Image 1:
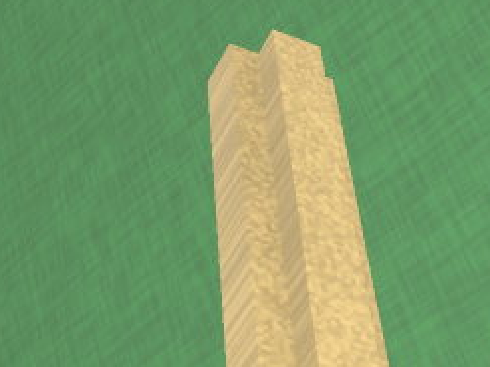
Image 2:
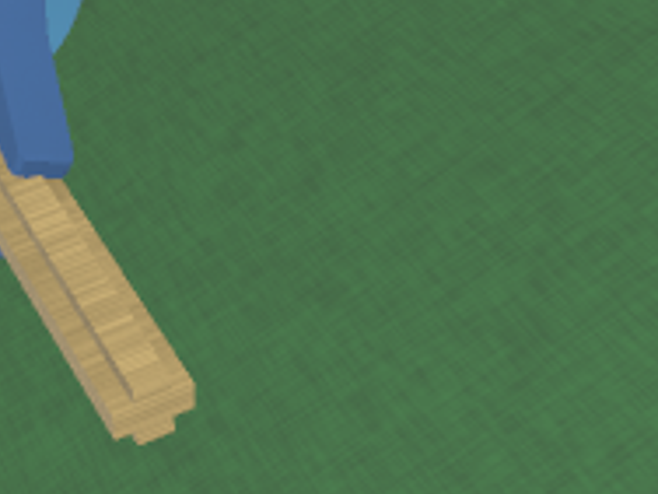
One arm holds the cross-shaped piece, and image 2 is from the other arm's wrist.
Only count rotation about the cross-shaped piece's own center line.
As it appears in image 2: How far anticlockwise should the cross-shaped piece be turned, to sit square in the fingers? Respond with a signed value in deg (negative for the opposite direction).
-26

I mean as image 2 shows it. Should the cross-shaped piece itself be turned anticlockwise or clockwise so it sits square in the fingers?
Clockwise

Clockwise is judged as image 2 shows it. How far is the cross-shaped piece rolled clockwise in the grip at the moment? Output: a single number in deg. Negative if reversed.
-26

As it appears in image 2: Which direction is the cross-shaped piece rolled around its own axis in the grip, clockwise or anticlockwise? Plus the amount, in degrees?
Anticlockwise, 26°
